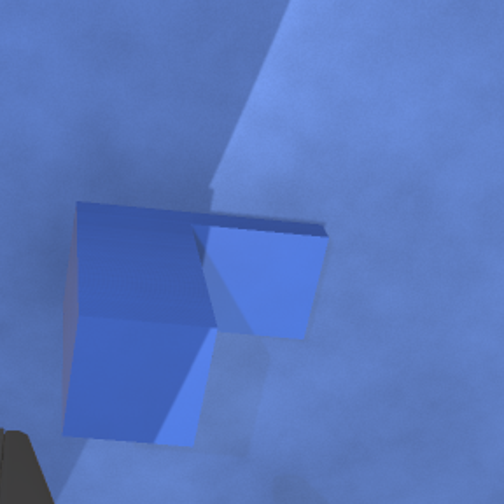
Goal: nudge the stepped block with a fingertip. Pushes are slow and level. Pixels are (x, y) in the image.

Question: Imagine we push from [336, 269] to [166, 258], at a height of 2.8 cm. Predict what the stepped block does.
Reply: It slides, and turns counterclockwise by about 30° (seen from above).
